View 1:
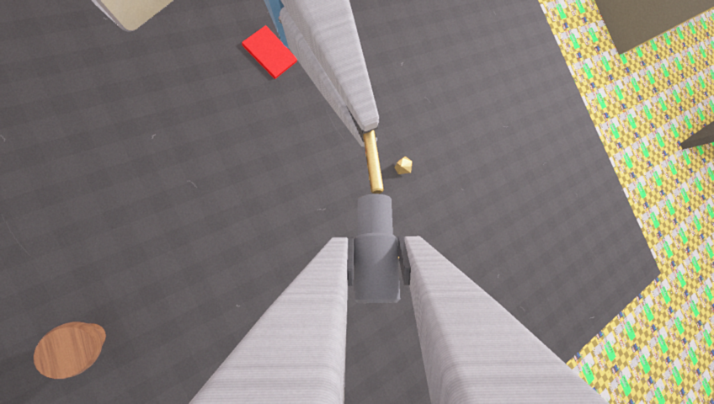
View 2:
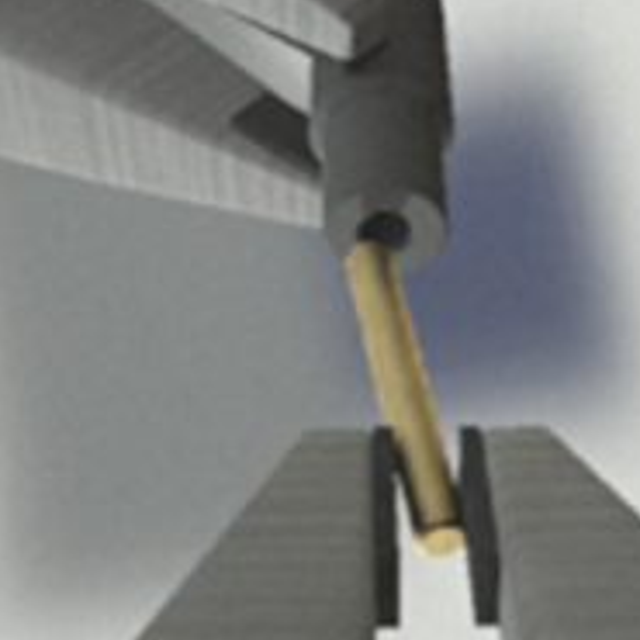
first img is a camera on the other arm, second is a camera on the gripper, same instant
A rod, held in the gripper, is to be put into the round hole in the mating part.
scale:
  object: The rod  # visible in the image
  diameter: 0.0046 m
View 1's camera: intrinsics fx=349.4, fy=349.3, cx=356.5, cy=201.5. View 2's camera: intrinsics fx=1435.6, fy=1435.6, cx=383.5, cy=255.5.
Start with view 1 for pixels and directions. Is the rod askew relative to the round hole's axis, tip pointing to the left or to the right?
right
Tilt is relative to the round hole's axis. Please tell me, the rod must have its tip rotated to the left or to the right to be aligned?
To the left.
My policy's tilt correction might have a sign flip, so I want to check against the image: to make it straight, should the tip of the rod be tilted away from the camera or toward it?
The tip should be tilted away from the camera.
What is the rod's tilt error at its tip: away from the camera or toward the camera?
The tip is off by 9° toward the camera.
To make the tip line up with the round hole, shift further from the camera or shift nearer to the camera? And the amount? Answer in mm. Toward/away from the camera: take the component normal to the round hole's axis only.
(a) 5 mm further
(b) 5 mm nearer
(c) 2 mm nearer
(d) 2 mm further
d
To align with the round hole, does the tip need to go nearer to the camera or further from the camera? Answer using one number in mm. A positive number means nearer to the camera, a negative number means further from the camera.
-2
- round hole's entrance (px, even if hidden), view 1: (374,198)
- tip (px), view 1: (377,192)
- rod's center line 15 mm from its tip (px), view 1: (372,158)
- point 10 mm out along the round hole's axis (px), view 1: (373,173)
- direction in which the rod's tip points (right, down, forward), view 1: [0.11, 0.90, -0.42]
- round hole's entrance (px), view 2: (385,232)
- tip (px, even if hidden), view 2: (367,256)
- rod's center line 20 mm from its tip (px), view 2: (405,398)
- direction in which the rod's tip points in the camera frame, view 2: [-0.18, -0.64, 0.75]
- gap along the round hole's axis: 2 mm
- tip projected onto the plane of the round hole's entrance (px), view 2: (367,241)
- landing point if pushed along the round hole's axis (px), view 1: (377,197)
